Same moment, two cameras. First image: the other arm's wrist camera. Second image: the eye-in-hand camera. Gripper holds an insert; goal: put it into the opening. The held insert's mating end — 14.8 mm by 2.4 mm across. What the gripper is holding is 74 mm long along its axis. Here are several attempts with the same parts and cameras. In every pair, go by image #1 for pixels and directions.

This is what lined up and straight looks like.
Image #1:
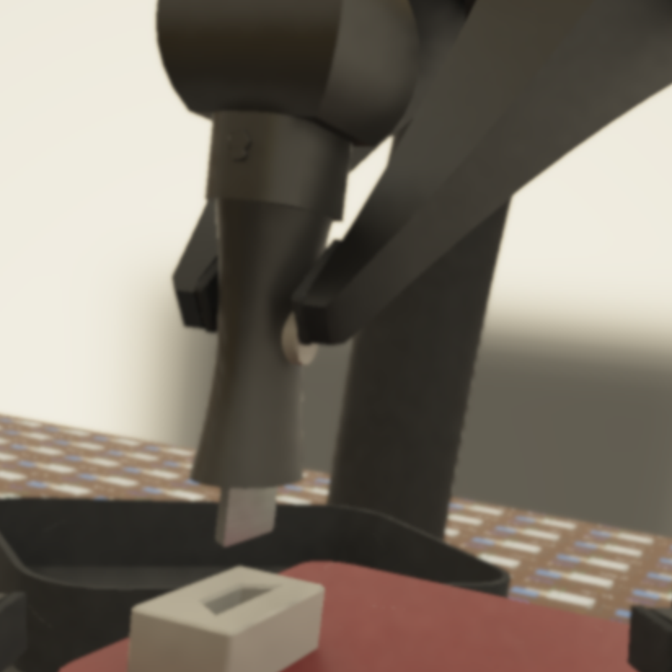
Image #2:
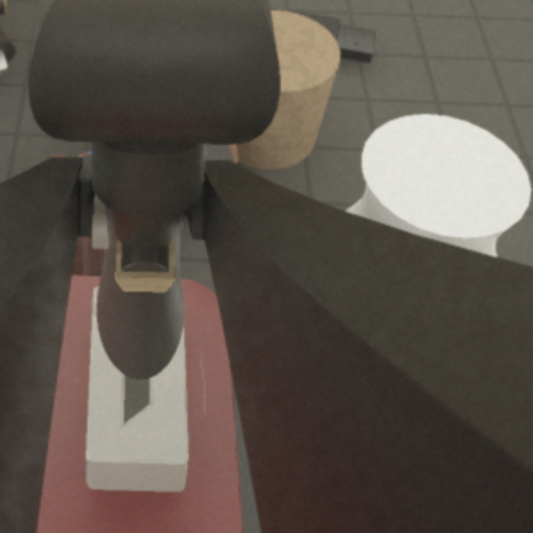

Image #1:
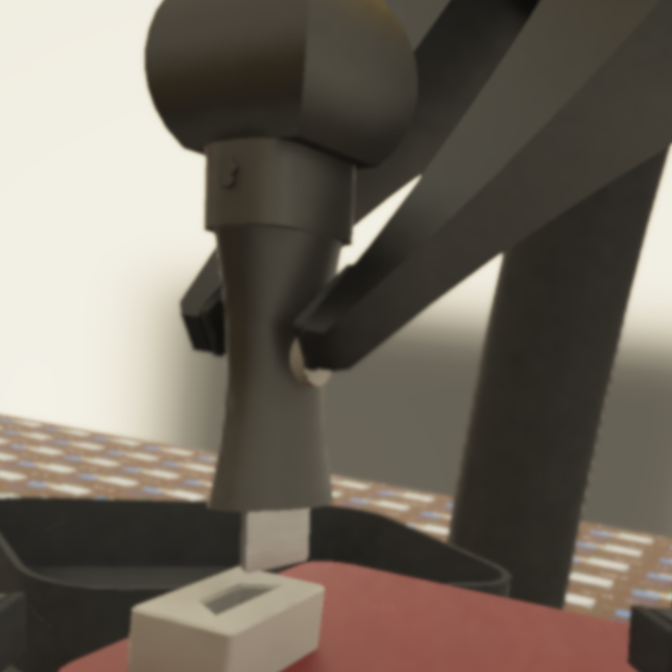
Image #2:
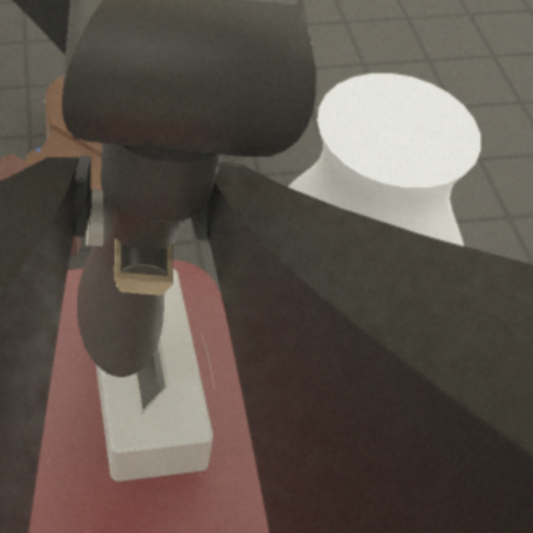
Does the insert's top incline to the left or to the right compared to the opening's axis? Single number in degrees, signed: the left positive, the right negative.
5
